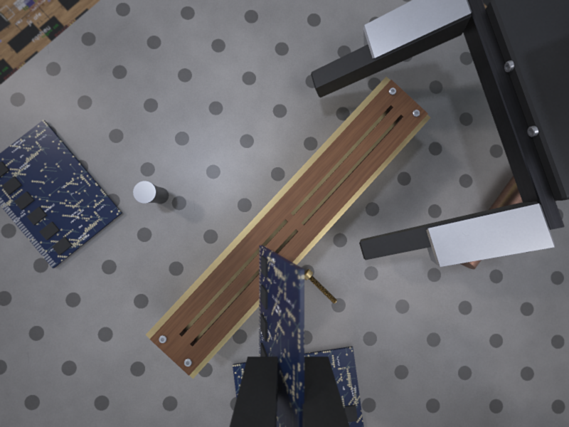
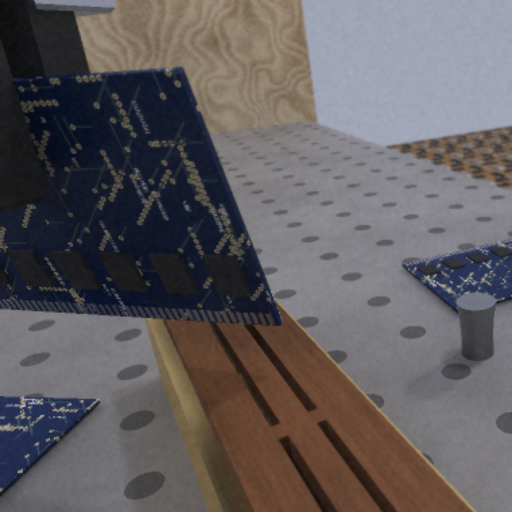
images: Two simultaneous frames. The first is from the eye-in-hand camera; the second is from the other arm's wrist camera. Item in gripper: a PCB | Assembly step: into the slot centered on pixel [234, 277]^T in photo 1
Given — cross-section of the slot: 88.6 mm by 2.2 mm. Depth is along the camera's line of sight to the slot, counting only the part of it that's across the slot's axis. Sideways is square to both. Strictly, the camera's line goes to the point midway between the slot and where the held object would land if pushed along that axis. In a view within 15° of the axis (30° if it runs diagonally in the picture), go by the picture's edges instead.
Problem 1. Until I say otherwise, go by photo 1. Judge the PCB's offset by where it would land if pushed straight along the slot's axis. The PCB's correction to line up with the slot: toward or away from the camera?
Toward
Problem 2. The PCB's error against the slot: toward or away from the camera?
Away
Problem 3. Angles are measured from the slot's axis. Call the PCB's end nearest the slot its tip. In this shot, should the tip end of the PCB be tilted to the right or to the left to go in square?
It should be tilted to the right.
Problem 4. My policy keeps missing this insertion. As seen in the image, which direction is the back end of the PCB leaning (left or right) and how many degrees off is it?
Right, 14 degrees
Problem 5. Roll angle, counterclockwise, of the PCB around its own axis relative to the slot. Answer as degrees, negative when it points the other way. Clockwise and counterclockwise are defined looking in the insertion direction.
43
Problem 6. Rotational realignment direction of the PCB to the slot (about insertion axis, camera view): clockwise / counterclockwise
clockwise
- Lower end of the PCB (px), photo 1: x=260, y=329
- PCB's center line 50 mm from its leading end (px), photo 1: x=289, y=397
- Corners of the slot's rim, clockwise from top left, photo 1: x=283, y=221, x=286, y=223, x=183, y=334, x=181, y=332
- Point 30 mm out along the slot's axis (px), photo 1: x=222, y=292
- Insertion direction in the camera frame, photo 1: [-0.03, 0.03, 1.00]
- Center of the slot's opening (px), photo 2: x=253, y=330
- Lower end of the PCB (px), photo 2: x=128, y=315
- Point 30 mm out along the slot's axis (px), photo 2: x=232, y=229
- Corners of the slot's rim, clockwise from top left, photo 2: x=212, y=282, x=219, y=281, x=314, y=404, x=305, y=408
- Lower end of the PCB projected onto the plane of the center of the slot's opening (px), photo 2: x=139, y=353
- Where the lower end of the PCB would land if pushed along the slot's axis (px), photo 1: x=261, y=320
